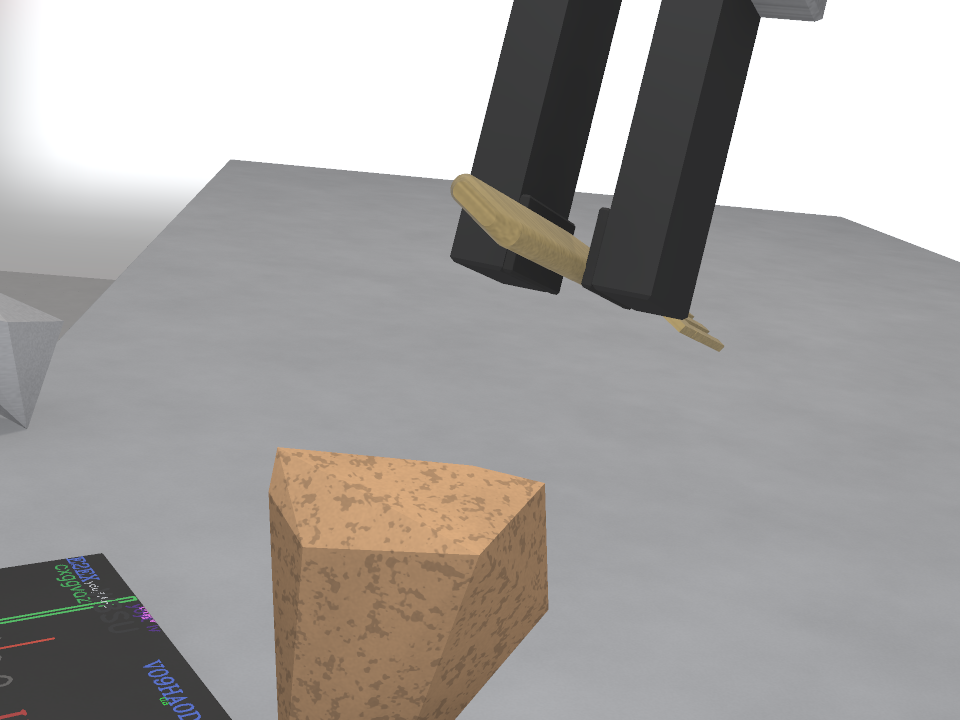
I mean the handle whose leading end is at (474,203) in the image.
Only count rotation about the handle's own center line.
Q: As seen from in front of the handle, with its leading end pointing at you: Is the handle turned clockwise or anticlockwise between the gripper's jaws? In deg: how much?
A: 31 deg clockwise
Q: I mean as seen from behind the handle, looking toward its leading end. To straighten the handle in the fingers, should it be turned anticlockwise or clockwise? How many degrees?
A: 31 deg clockwise
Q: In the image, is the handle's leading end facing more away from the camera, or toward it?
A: Toward
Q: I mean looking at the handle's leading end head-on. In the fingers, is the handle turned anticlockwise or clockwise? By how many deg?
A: 31 deg clockwise
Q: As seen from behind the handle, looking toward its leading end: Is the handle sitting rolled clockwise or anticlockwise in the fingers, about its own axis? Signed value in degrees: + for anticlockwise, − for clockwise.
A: 31
